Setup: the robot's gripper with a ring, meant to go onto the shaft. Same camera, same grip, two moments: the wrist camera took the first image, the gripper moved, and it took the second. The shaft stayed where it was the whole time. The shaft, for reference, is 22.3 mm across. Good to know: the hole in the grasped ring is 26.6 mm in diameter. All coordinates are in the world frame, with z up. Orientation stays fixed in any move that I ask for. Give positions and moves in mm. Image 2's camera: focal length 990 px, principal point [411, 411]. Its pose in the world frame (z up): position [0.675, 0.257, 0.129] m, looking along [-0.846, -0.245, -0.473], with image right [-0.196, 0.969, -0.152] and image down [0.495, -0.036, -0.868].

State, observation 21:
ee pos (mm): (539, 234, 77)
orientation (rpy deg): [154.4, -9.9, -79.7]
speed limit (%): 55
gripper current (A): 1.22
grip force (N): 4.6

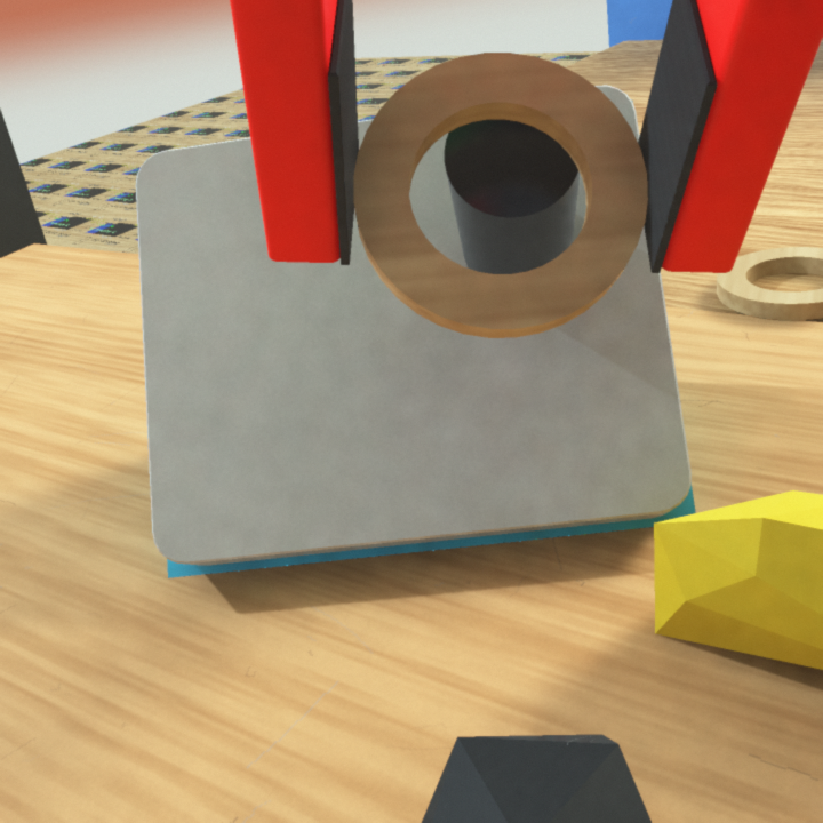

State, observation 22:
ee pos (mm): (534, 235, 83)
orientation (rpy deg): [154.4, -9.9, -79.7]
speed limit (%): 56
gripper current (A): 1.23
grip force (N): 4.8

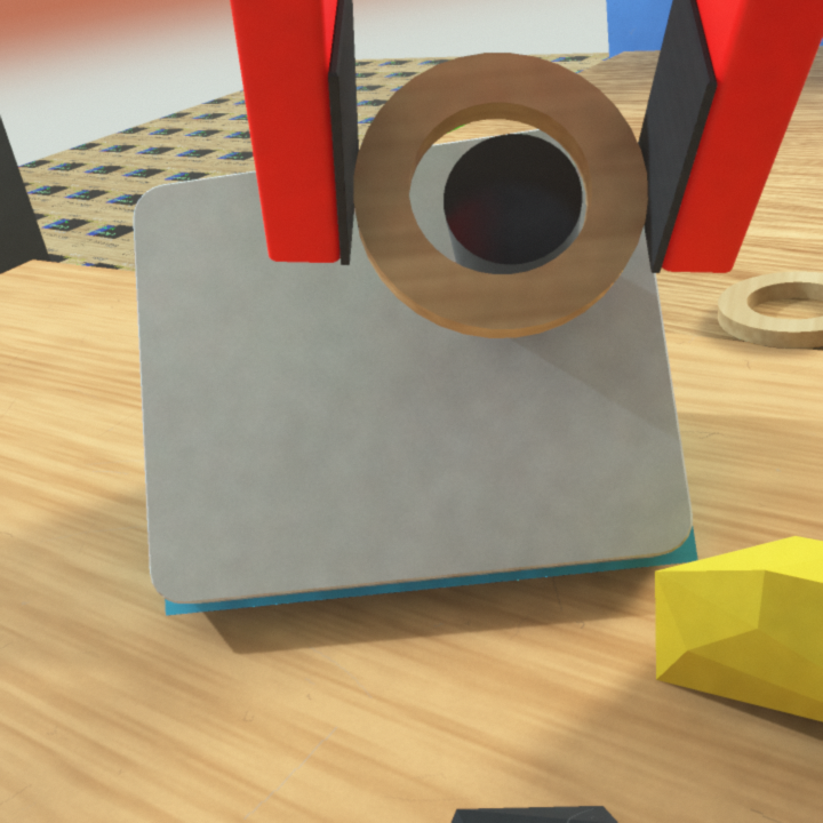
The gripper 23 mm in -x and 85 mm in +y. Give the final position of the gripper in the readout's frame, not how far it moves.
(511, 320, 83)
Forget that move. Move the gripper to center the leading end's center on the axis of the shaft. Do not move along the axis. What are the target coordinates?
(531, 237, 86)
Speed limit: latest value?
56%
